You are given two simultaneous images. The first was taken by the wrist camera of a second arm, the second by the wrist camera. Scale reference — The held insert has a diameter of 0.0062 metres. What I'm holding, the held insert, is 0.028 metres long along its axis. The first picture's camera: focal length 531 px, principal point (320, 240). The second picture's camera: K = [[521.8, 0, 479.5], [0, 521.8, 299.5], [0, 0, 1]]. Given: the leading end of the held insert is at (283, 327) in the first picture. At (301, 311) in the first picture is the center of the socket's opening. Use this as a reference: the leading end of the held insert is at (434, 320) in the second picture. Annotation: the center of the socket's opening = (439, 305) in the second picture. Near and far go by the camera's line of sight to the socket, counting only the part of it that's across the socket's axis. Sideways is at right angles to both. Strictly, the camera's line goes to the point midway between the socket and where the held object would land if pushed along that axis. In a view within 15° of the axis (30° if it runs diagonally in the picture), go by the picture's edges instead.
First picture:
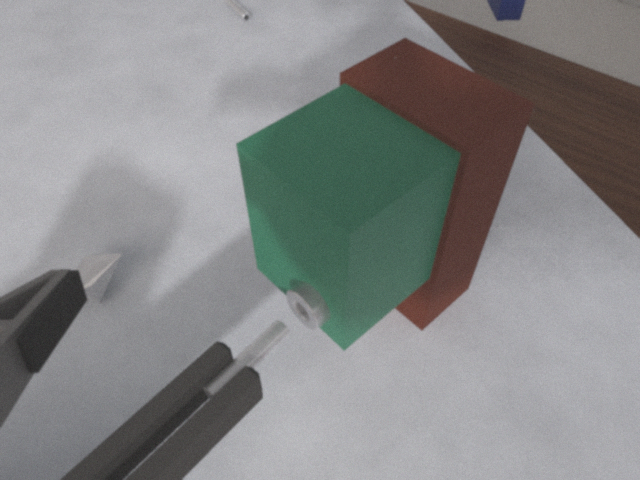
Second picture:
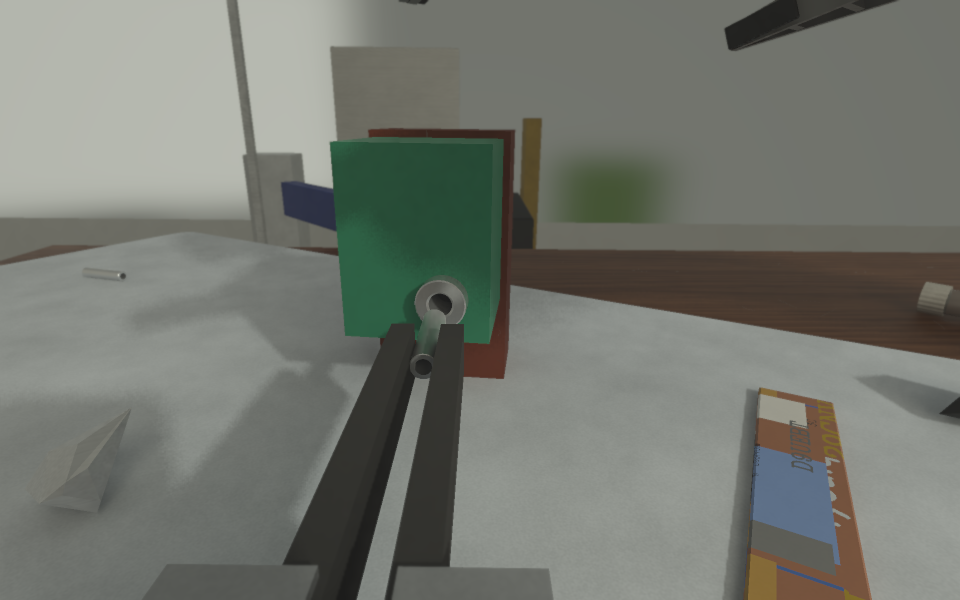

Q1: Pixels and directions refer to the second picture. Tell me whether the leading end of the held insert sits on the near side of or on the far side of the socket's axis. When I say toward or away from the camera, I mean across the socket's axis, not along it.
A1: Far side
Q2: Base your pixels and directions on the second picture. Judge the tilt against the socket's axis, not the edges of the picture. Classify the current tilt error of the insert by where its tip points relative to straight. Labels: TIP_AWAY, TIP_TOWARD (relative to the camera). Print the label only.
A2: TIP_AWAY
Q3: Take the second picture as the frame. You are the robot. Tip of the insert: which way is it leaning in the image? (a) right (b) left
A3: b
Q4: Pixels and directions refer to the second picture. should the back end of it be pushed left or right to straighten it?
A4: left
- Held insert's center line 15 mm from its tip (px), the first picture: (246, 362)
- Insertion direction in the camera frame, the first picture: [0.74, -0.52, 0.42]
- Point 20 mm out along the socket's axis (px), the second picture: (424, 333)
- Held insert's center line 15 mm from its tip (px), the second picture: (429, 342)
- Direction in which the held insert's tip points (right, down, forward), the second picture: [0.00, -0.32, 0.95]
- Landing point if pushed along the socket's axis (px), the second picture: (439, 311)
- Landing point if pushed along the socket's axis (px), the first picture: (301, 313)
